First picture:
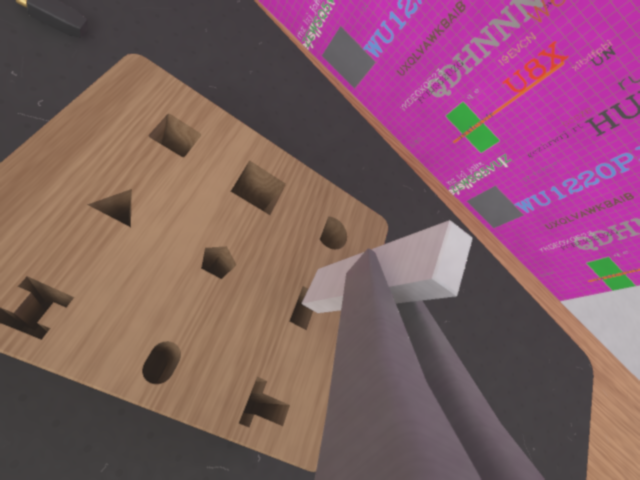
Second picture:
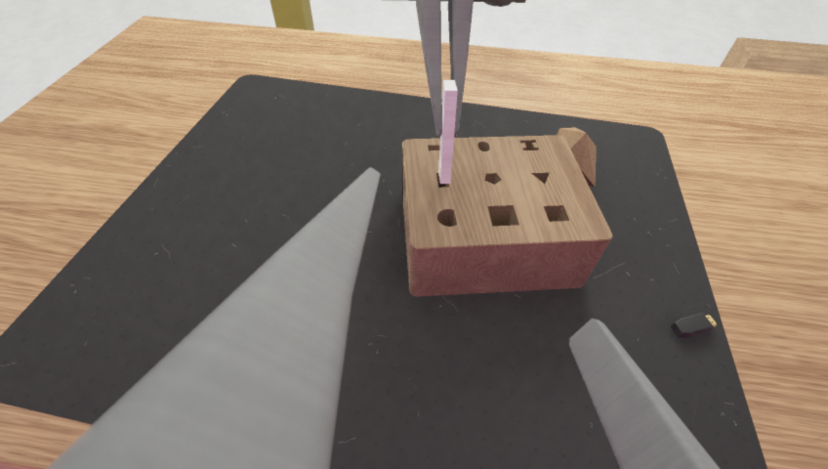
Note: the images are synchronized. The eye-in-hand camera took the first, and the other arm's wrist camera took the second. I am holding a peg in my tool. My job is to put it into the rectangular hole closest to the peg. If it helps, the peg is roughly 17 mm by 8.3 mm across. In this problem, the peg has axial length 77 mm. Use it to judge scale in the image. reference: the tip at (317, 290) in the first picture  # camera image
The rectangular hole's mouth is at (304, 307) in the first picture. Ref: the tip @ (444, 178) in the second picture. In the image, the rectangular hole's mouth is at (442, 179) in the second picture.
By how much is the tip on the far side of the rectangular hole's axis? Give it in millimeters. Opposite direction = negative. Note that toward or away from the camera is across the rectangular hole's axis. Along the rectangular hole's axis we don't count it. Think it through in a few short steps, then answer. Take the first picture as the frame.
The first picture: tip at (317, 290), rectangular hole at (304, 307)
The second picture: tip at (444, 178), rectangular hole at (442, 179)
Let g be the gap along the axis, d the offset away from the first picture's camera, and s the offset downward in the first picture
s ≈ -4.3 mm
In the first picture it looks 7.8 mm out along the axis: 0.48 g + 0.88 d + 0.02 s = 7.8
In the second picture it looks 1.6 mm out along the axis: 0.74 g - 0.58 d + 0.35 s = 1.6
Solving: g = 7.9 mm, d = 4.7 mm
Answer: 4.7

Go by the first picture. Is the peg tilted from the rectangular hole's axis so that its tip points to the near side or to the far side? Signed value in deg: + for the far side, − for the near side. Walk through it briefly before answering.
Tip at (317, 290)
50 mm back along its center line: (387, 273)
If it were straight, that would be at (391, 254)
The difference has a component of 11.4 px to the near side
At about 2.3 px/mm, that's 11.4 / 2.3 = 5.0 mm
Its back end leans asin(5.0 / 50) = 6° that way, so its tip points to the far side
Answer: 6

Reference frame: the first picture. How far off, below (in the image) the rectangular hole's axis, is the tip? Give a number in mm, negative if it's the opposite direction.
-4.3

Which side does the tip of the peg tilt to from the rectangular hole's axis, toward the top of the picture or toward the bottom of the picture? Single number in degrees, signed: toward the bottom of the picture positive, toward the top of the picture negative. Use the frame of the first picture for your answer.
-5
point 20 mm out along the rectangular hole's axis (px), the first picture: (327, 297)
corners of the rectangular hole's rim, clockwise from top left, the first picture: (302, 285), (319, 294), (306, 330), (288, 321)
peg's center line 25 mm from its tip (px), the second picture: (446, 151)
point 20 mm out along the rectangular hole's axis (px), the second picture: (444, 161)
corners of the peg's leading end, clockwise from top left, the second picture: (439, 172), (447, 172), (449, 183), (440, 183)
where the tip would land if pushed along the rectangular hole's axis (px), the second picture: (443, 185)
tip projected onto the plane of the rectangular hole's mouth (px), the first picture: (309, 294)
